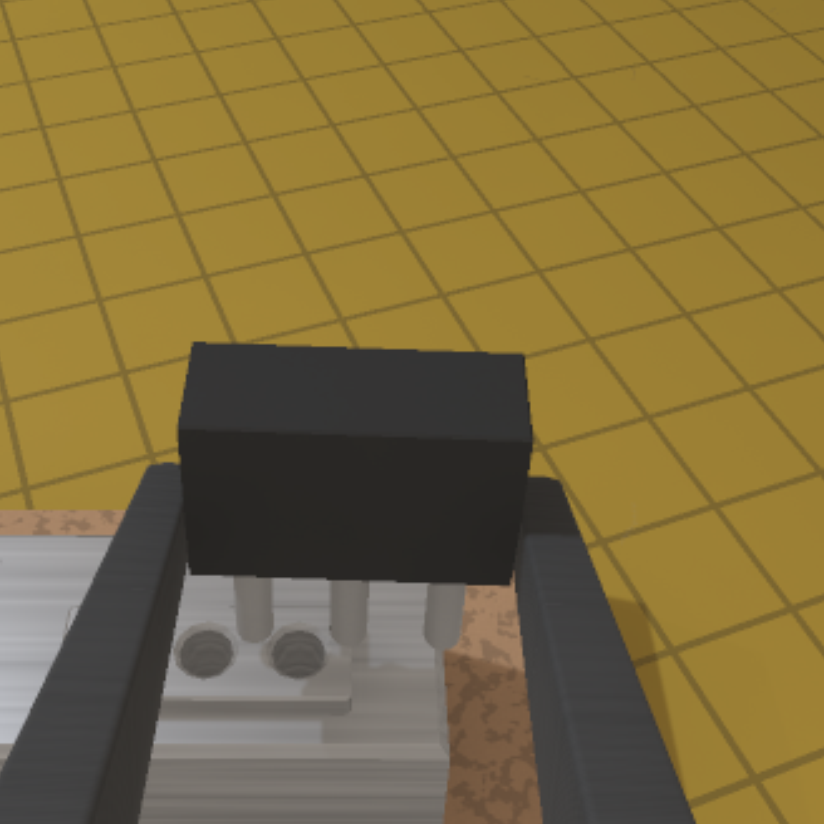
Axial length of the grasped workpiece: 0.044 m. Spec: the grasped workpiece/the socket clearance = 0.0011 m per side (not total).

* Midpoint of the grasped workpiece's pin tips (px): (348, 630)
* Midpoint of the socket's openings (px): (206, 650)
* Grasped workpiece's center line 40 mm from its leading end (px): (355, 415)
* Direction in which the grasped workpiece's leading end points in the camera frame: [-0.03, 0.79, 0.61]
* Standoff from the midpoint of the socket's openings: 4 mm
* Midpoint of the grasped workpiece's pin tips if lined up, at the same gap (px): (204, 631)
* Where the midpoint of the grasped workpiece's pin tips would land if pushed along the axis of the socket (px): (347, 648)
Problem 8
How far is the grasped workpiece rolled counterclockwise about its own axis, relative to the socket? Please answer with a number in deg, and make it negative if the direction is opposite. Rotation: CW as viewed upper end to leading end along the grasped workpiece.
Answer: -2
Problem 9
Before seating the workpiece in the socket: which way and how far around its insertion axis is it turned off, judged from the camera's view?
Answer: clockwise 2°
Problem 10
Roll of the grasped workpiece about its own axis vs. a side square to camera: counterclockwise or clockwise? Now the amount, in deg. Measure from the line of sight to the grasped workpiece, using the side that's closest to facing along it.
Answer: 0 deg
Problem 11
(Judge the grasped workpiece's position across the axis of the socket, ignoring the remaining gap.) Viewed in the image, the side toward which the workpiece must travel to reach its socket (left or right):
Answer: Left
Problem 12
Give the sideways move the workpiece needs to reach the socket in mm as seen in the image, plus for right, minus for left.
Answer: -18 mm
